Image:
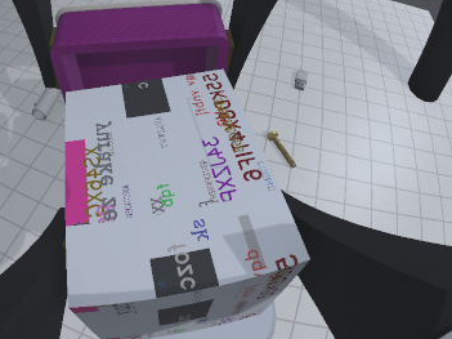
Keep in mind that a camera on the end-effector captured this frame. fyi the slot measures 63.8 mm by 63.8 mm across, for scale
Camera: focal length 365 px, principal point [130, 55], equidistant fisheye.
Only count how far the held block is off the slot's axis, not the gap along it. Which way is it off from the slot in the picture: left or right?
Right

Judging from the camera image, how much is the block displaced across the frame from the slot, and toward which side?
2.3 mm toward the right

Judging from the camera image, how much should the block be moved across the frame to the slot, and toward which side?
2.3 mm toward the left

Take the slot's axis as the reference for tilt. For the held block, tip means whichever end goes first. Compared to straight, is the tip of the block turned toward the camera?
No

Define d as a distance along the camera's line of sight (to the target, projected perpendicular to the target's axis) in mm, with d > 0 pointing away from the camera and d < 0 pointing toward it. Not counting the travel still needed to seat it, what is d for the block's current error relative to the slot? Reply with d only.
-3.7

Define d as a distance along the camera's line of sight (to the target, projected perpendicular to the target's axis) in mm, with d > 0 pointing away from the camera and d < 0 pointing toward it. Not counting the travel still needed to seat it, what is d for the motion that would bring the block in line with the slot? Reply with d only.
3.7

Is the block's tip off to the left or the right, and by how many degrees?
The left, 7.3°
